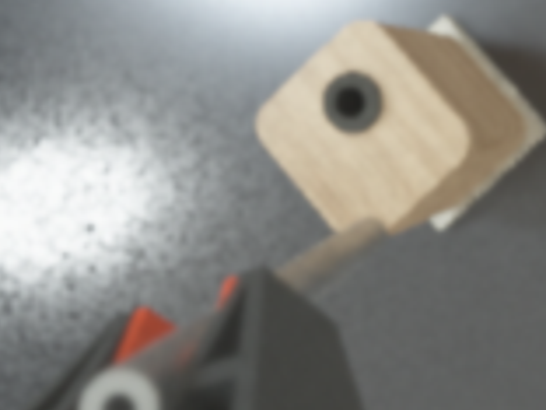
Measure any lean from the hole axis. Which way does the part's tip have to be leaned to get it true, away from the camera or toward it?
Toward
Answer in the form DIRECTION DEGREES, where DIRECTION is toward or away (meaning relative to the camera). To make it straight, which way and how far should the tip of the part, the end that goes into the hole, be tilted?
toward 10.9
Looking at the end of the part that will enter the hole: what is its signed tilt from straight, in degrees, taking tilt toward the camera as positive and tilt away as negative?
-10.9°
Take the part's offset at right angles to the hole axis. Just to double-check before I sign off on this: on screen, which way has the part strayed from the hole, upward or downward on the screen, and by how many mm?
Downward, 25 mm
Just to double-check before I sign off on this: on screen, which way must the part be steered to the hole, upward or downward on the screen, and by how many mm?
Upward, 25 mm
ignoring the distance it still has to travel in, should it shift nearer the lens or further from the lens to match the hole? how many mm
further from the lens, 5 mm
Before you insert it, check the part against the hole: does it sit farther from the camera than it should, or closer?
Closer
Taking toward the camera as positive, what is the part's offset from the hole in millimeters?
5 mm
